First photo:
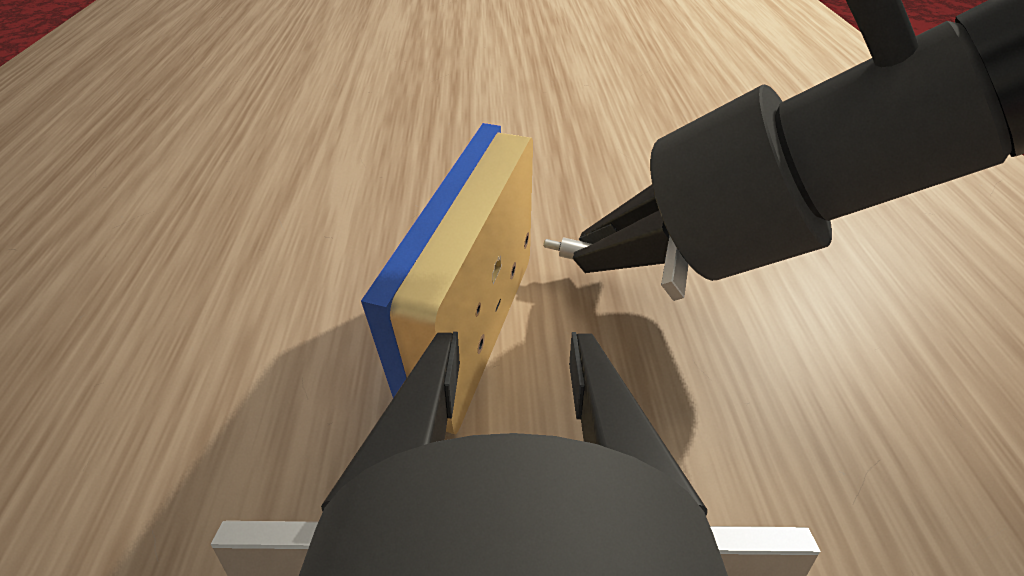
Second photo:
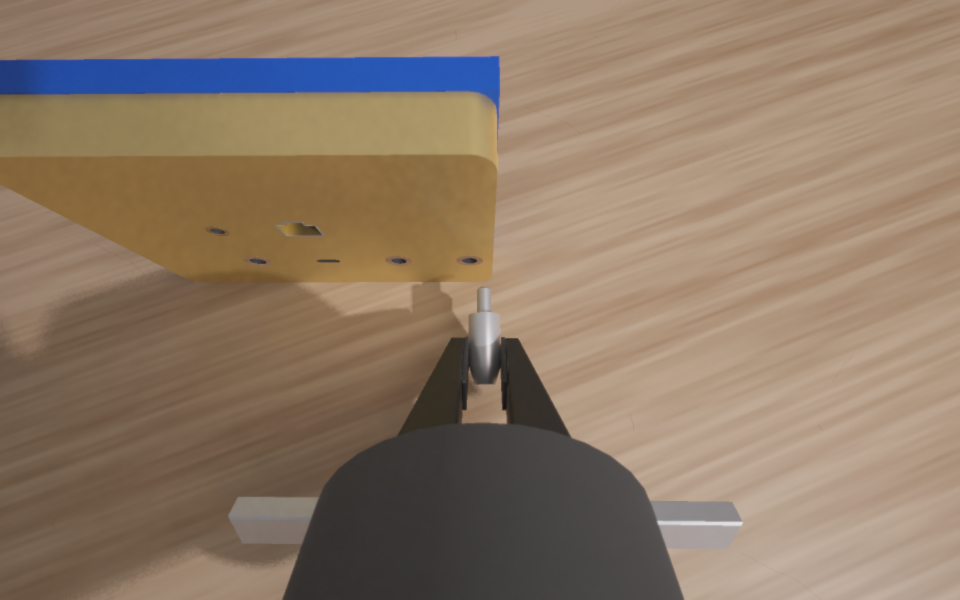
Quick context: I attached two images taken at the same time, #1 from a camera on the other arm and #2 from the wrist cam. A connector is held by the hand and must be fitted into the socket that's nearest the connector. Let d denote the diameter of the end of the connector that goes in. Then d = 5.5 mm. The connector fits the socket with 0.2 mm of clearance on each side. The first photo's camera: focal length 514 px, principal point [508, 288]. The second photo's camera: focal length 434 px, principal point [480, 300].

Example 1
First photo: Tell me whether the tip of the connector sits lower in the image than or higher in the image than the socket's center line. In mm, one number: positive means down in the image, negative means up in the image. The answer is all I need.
-0.6

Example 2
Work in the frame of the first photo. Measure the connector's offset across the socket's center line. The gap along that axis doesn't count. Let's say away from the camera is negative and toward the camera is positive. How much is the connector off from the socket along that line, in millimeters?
-6.8 mm

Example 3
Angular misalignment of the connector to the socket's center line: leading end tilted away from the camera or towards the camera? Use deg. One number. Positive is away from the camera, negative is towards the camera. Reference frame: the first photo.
-2

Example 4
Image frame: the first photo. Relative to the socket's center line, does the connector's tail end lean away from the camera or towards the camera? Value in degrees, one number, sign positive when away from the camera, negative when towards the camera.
2
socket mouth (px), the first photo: [526, 240]
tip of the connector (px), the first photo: [544, 242]
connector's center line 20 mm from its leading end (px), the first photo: [575, 250]
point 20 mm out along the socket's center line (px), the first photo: [558, 246]
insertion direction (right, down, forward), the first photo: [-0.95, -0.22, 0.21]
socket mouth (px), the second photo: [469, 260]
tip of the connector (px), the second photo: [483, 287]
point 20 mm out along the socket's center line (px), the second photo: [469, 310]
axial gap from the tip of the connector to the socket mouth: 9.7 mm
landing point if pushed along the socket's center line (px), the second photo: [483, 264]
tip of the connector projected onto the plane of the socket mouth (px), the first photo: [528, 239]

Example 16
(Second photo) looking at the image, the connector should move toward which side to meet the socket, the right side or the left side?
the left side

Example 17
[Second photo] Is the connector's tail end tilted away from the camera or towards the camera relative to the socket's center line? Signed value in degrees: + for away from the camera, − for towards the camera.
3
